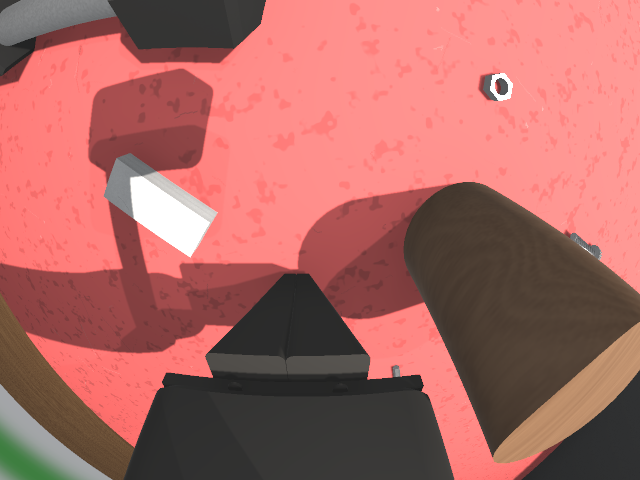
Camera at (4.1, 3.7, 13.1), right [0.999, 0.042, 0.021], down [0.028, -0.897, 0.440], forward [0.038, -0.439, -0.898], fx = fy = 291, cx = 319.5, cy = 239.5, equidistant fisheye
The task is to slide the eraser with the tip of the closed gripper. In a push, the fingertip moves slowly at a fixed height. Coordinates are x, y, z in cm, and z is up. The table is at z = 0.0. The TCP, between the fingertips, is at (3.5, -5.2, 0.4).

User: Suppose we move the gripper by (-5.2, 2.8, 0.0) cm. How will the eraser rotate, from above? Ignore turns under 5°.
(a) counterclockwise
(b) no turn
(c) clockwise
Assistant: b
